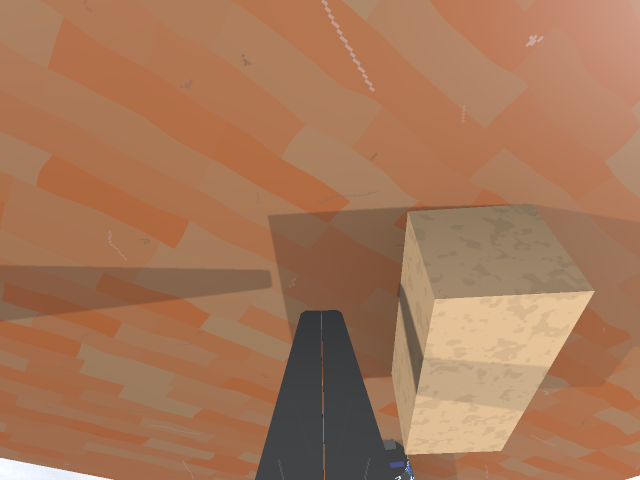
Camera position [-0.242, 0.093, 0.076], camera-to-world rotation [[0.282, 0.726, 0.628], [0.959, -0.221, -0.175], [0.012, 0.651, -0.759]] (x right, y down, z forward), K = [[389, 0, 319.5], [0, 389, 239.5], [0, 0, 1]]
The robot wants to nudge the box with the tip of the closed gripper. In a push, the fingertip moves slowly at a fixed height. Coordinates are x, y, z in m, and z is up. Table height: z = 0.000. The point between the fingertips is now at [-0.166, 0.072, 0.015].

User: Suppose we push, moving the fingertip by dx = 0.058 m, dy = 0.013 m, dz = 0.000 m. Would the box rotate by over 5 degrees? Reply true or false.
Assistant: true
